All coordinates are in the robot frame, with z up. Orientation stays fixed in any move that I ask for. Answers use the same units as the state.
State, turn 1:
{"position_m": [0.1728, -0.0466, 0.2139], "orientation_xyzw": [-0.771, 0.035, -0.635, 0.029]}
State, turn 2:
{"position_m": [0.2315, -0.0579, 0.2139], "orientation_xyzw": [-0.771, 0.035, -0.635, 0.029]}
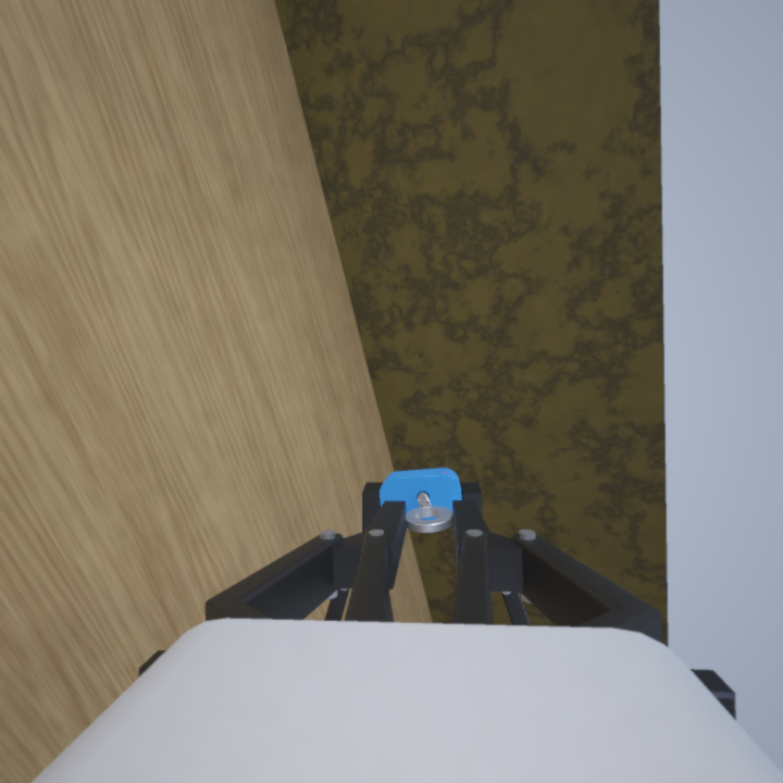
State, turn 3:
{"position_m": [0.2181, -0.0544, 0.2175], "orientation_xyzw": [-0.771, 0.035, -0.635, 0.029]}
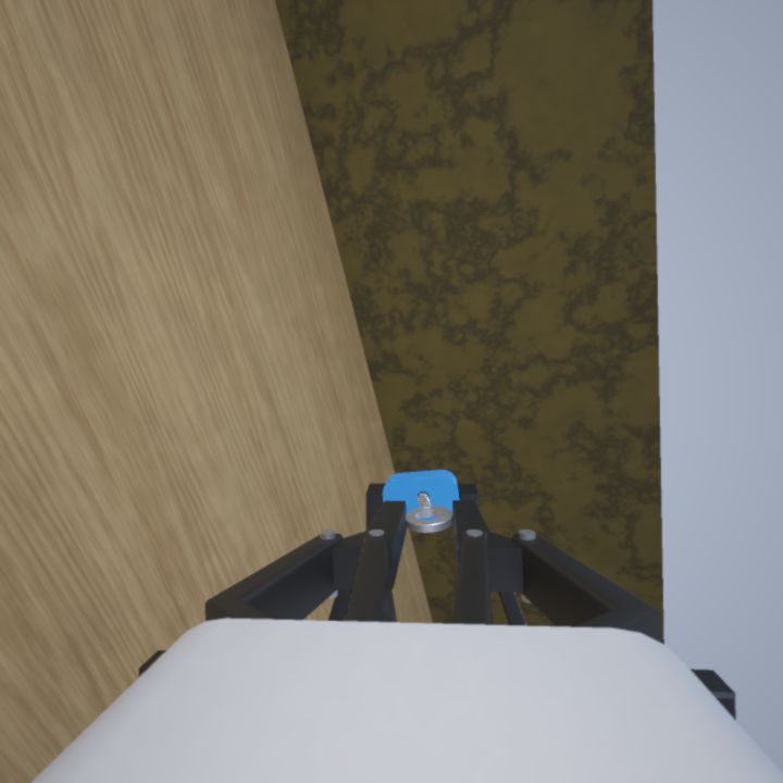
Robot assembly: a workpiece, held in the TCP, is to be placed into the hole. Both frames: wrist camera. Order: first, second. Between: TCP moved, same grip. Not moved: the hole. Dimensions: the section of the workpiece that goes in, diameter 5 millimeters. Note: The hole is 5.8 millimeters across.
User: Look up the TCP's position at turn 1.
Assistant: [0.1728, -0.0466, 0.2139]
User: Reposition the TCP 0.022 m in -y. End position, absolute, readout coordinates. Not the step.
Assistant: [0.2181, -0.0764, 0.2175]
